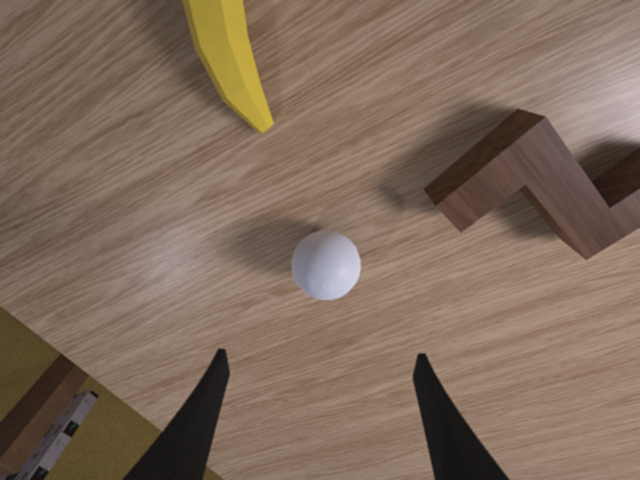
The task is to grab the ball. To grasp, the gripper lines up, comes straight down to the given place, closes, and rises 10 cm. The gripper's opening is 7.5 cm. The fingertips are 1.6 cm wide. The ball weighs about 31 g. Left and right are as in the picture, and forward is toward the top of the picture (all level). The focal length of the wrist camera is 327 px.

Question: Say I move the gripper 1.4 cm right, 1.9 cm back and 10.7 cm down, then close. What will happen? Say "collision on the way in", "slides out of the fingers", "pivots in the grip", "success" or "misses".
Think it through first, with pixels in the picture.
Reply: Open fingertips: (290, 256) and (396, 258)
Their height above the table: 0.9 cm
Way in: clear.
The fingers overlap it by 3.7 cm from their tips.
Width at the pads: 4.5 cm
Once gripped, the pads press on it head-on.
Weight: about 31 g
Center of mass: (325, 264), 0.3 cm horizontally from the middle of where it's gripped
The pads can hold that.
Answer: success
